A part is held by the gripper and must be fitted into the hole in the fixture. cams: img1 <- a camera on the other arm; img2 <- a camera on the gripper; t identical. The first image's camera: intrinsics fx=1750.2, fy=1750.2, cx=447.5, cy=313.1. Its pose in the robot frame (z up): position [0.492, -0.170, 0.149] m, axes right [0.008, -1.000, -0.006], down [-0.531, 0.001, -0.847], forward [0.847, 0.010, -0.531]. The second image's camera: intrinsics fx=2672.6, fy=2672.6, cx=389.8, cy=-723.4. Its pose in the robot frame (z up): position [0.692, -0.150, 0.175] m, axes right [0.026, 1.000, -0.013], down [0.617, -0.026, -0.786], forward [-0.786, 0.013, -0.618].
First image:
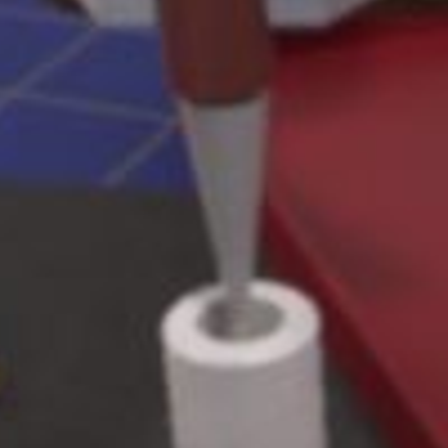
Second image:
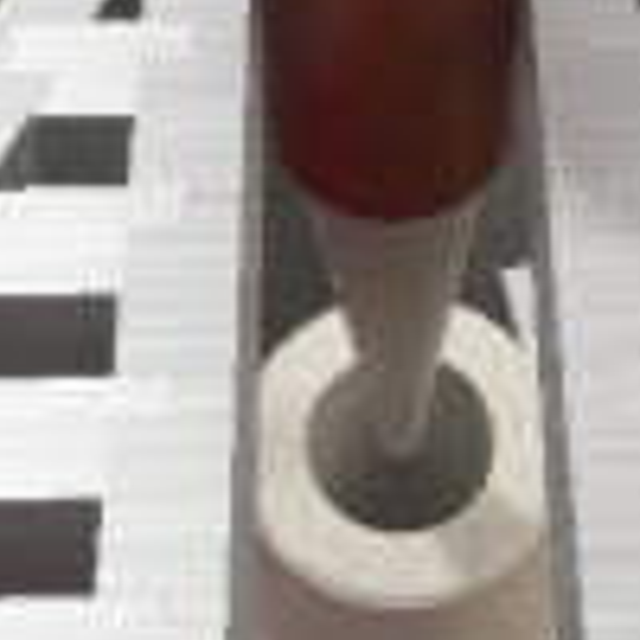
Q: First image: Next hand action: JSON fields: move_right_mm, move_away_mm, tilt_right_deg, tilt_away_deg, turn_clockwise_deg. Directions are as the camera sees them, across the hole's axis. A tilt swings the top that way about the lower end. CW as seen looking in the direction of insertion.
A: {"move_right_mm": 0.0, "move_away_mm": -0.2, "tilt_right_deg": 0, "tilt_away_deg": 0, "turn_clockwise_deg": 0}
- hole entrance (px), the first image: x=240, y=319
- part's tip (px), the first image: x=240, y=317
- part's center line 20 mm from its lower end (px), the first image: x=225, y=123
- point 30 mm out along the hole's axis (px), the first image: x=216, y=19
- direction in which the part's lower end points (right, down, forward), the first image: [0.00, 0.85, 0.53]
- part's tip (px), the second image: x=400, y=441
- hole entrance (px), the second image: x=400, y=439
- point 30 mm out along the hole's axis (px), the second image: x=391, y=22
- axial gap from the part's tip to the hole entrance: 0.2 mm
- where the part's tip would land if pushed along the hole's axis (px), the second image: x=400, y=443
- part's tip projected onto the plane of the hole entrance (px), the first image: x=240, y=318
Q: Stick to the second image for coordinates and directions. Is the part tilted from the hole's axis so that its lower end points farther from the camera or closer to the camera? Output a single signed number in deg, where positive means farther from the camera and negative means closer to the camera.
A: 0
